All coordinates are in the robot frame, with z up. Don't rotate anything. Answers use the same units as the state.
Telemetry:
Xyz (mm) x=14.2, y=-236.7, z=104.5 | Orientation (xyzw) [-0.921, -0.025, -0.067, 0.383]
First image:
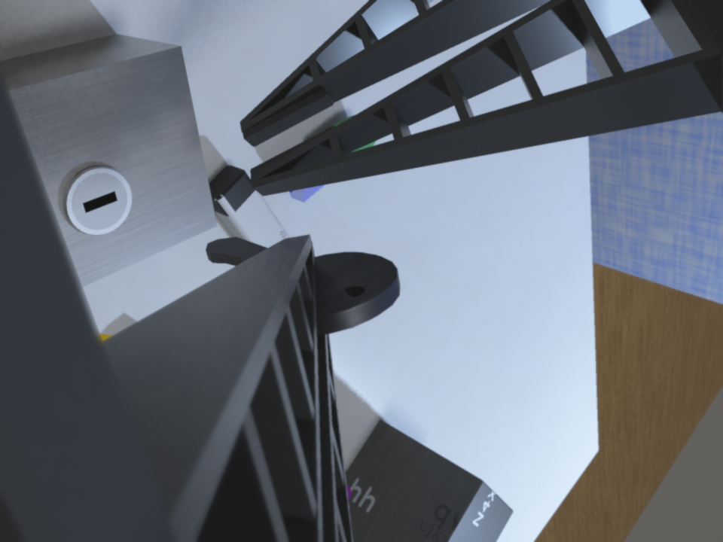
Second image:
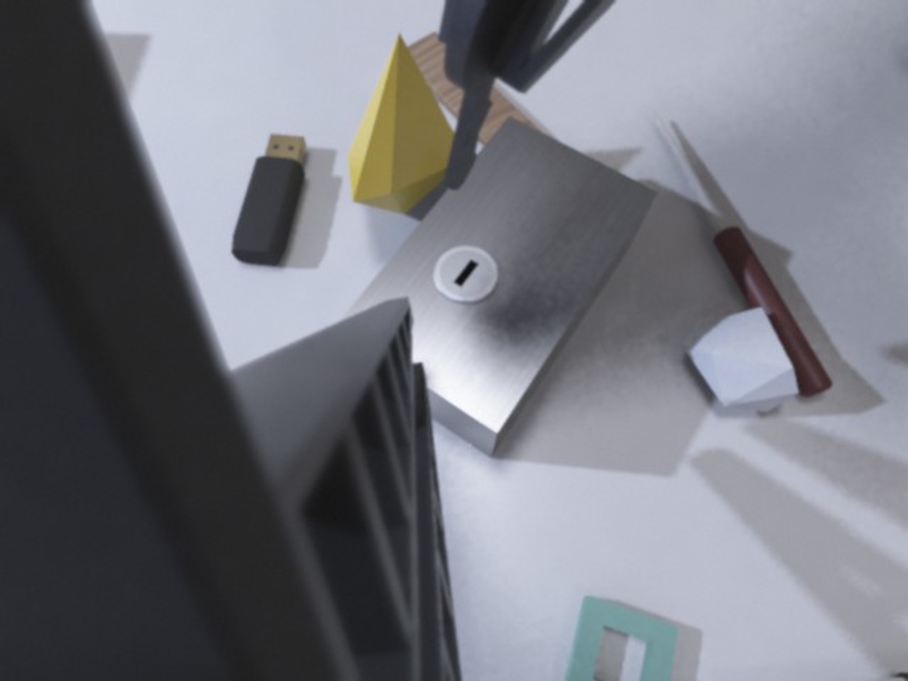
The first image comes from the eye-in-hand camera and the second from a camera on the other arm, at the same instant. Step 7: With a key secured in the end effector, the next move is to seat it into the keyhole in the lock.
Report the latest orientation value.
[-0.921, -0.025, -0.067, 0.383]
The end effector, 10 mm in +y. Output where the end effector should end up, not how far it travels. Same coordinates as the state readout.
x=14.2, y=-226.7, z=104.5
